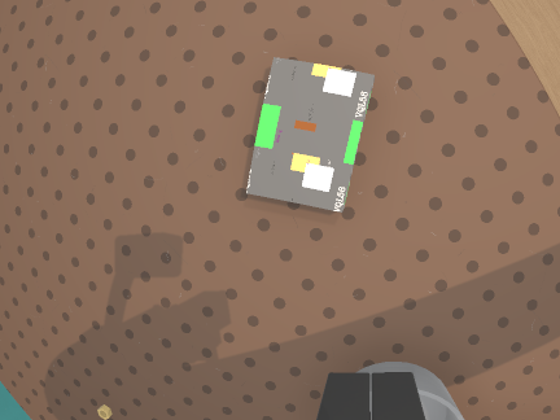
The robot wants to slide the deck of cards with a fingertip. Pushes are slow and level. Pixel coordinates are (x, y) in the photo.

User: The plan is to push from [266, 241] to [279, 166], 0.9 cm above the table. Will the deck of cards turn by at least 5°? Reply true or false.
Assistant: true

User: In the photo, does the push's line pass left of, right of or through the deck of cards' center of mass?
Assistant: Left of it

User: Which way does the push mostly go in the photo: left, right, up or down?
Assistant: up
